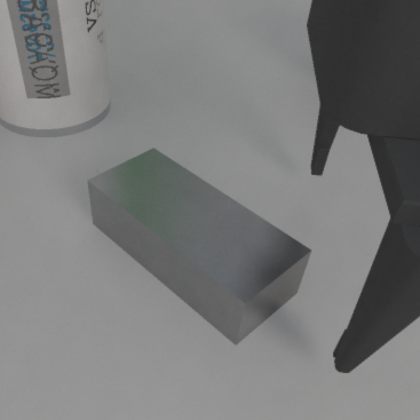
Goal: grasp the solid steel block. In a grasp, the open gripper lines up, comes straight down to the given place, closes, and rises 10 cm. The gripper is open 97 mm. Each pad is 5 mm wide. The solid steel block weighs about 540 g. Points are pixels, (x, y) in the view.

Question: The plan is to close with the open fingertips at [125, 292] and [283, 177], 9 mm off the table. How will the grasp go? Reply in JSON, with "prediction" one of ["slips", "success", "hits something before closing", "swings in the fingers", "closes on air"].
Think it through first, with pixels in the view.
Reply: Way in: clear.
The fingers overlap it by 14 mm from their tips.
Width at the pads: 34 mm
Once gripped, the pads press on it head-on.
Weight: about 540 g
Center of mass: [190, 235], 2 mm horizontally from the middle of where it's gripped
The pads can hold that.
Answer: {"prediction": "success"}
